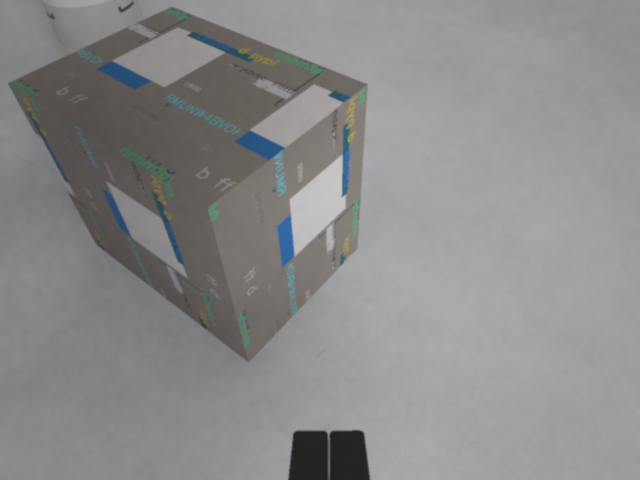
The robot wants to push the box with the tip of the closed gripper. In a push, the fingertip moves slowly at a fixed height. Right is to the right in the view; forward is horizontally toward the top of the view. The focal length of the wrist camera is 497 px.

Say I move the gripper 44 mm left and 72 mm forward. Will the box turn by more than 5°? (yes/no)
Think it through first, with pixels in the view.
The push goes from (328, 444) to (179, 196).
In the view, it goes mostly up.
The center of mass is at (208, 178). Projected to the push's height, it's at (207, 173).
The push's line passes left of the center of mass.
Pushing up, left of the center of mass, turns it clockwise.
Answer: yes
